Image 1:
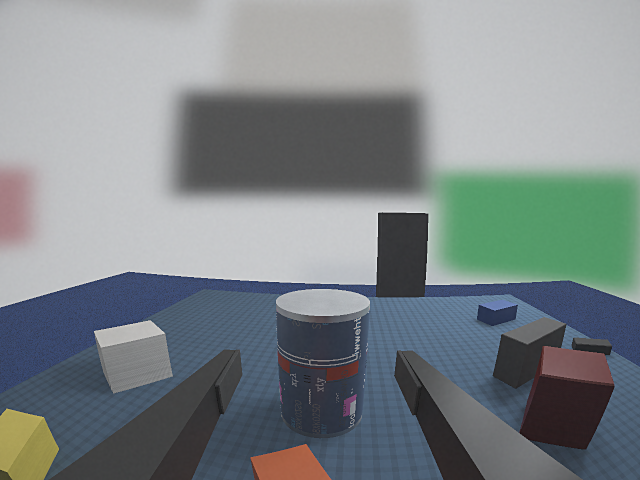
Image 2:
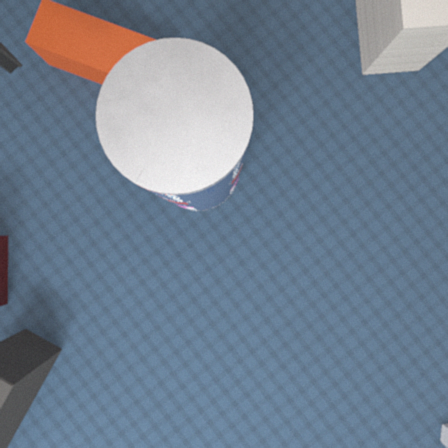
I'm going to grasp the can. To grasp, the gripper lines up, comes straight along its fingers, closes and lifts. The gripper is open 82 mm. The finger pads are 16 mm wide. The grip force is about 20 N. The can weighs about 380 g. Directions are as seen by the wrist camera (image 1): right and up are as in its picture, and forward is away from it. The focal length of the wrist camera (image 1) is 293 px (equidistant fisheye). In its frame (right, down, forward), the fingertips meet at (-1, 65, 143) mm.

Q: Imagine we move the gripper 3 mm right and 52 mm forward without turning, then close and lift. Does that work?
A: No

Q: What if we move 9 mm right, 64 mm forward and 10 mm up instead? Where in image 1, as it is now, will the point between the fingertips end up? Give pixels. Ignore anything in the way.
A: (330, 315)

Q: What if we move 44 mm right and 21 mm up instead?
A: (403, 325)
